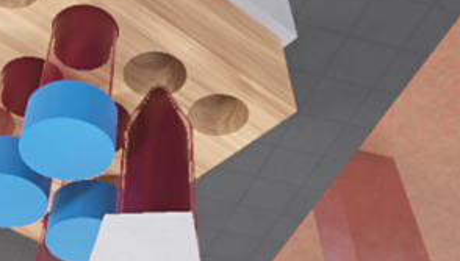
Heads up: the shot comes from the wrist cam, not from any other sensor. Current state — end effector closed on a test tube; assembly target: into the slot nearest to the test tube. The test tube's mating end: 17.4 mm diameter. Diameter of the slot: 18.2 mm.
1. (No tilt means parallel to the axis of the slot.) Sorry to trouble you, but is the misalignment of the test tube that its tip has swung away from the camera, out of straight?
Yes

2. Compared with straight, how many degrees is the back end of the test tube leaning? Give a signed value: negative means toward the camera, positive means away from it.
-5°

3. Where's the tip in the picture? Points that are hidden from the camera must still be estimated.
(159, 89)

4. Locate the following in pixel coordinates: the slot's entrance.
(154, 75)

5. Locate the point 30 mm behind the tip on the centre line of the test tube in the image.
(157, 177)

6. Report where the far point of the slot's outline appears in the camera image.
(154, 97)

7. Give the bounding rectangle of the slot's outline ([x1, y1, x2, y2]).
[122, 51, 187, 97]

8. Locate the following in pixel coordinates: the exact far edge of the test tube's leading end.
(158, 96)

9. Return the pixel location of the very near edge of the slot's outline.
(155, 51)

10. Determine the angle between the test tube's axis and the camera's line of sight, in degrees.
41 degrees

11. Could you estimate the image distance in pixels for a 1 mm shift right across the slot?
3.6

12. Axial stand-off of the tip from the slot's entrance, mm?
7 mm

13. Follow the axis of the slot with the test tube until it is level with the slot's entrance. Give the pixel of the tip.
(159, 71)
